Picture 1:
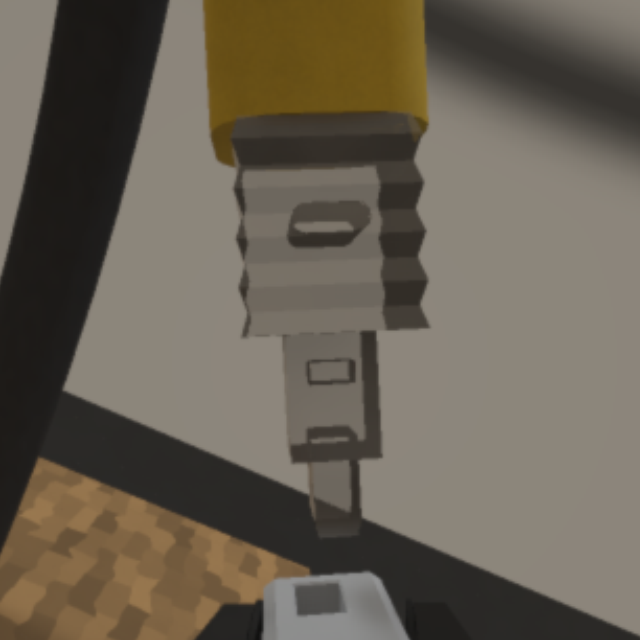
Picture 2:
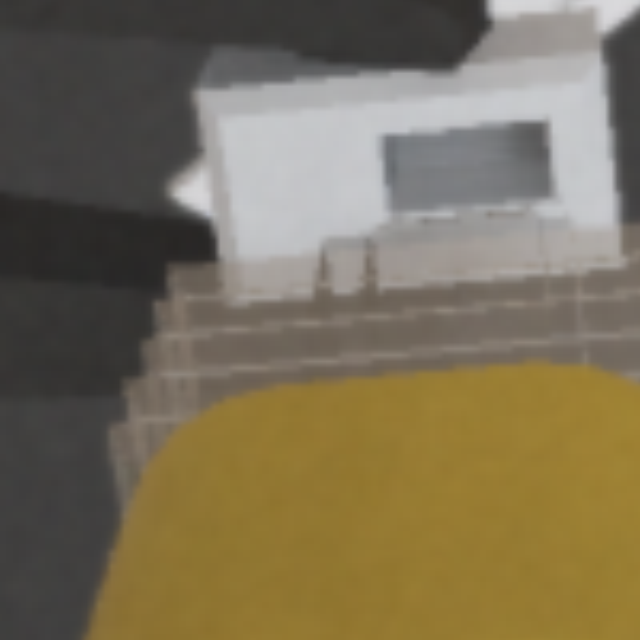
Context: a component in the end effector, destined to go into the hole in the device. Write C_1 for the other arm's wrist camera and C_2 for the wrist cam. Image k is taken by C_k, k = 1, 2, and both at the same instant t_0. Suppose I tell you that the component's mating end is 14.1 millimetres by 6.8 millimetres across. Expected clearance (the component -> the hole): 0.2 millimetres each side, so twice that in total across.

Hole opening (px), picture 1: [319, 596]
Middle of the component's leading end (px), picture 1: [335, 527]
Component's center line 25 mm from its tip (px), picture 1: [327, 366]
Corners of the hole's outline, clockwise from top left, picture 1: [294, 583], [338, 580], [347, 611], [297, 615]
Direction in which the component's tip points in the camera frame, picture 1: [0.05, 1.00, 0.04]
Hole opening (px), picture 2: [466, 168]
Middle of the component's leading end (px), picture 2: [461, 247]
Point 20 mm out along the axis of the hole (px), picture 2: [461, 254]
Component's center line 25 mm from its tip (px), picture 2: [452, 374]
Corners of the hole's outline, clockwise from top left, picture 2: [379, 137], [545, 121], [554, 200], [389, 216]
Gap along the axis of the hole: 10.9 mm
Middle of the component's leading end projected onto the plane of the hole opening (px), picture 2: [464, 201]
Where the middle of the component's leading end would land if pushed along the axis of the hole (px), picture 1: [338, 596]
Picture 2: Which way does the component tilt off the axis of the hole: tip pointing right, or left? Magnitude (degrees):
0.0°
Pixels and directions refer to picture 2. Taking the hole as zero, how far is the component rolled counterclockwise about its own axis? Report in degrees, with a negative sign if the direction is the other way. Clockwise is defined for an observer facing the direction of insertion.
0.0
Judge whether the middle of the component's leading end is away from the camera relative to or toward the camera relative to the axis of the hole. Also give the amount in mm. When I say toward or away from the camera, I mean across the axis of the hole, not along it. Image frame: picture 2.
Away, 3.0 mm
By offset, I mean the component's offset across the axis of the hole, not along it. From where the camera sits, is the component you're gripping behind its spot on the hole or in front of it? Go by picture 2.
Behind
